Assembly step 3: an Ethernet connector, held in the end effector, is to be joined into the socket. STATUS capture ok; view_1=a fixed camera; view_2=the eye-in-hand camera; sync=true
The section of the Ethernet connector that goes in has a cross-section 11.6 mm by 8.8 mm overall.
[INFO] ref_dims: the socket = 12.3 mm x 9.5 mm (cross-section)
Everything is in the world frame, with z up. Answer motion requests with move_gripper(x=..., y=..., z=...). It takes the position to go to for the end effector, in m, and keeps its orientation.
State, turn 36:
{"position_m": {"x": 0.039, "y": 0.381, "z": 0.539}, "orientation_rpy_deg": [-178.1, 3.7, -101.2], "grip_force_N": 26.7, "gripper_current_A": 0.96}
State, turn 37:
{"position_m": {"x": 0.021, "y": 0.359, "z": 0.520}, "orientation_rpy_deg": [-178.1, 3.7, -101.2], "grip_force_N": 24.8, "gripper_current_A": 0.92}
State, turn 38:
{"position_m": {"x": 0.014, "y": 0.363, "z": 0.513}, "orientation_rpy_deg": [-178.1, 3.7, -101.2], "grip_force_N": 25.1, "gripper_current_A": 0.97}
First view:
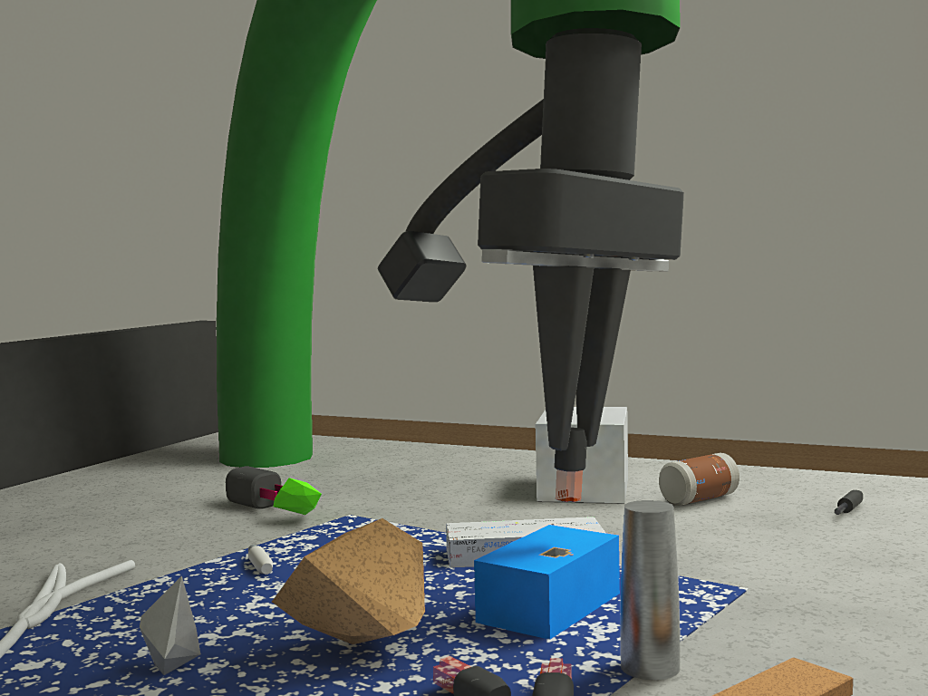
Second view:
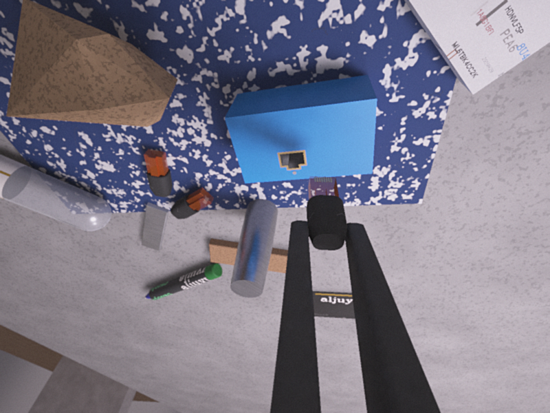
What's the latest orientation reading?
[-178.1, 3.7, -101.2]

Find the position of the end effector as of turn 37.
{"x": 0.021, "y": 0.359, "z": 0.520}

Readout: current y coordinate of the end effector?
0.363
